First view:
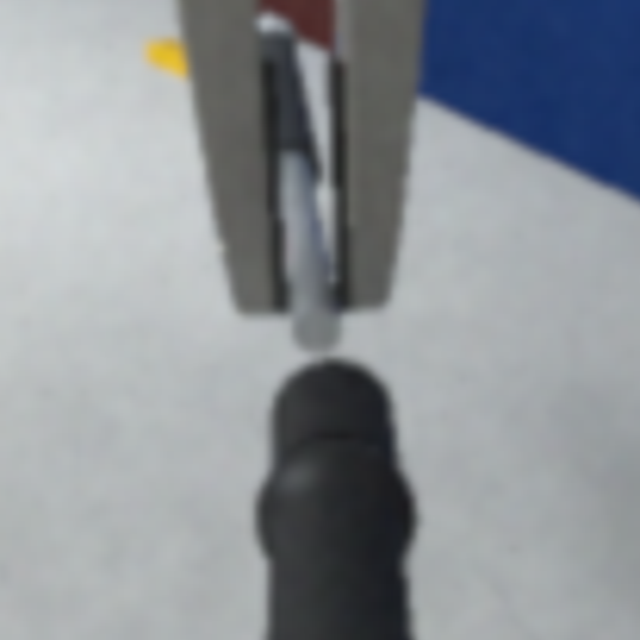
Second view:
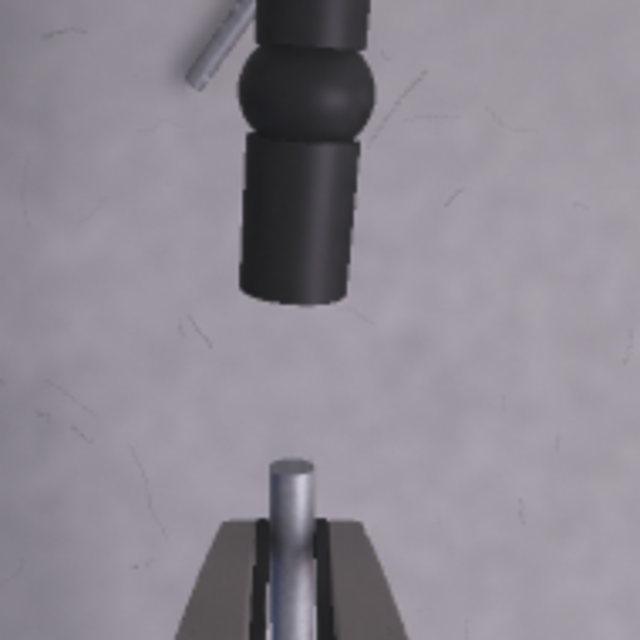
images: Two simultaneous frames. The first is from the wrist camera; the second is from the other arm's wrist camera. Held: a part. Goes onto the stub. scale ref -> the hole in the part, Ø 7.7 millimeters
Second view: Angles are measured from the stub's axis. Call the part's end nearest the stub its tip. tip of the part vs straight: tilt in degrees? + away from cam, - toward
+4°
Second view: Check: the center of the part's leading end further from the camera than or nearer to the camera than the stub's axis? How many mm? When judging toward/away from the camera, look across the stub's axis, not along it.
Nearer, 2 mm
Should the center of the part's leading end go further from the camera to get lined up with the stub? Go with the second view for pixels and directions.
Yes
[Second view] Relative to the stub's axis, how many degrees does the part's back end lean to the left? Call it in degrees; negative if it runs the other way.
-4
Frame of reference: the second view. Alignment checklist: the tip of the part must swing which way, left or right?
right
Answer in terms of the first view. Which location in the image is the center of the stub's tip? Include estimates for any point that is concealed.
[318, 332]
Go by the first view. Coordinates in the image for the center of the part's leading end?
[333, 414]
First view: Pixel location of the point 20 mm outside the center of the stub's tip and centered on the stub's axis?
[329, 401]
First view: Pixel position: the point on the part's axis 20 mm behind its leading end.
[335, 490]
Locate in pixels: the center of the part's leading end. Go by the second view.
[292, 291]
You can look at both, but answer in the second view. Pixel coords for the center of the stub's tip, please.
[291, 467]
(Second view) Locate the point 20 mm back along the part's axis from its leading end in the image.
[303, 144]
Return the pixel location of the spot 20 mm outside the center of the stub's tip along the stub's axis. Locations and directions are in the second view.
[291, 341]
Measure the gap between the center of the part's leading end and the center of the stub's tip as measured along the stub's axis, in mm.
28 mm
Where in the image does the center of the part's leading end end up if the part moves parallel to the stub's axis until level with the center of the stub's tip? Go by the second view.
[292, 472]
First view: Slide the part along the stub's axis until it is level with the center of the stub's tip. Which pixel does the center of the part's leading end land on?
[316, 316]
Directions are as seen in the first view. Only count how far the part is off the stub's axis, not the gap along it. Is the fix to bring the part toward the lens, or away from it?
Away from the lens, 2 mm.
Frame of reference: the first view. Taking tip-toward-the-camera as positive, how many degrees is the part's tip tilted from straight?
-5 degrees
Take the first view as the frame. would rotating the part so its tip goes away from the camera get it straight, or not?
no
